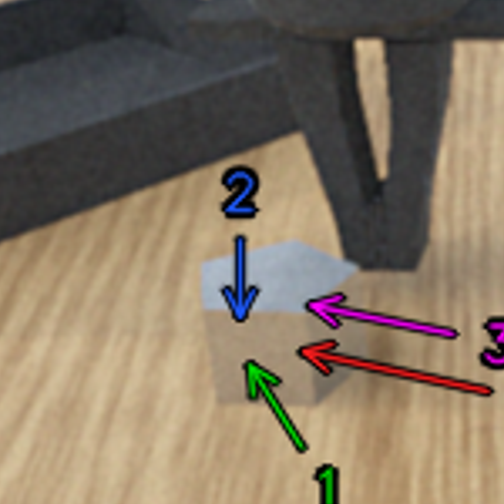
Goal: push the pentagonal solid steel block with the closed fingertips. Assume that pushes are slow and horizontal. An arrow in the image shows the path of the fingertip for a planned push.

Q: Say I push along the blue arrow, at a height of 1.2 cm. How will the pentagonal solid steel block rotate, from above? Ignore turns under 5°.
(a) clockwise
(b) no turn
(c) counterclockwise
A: c
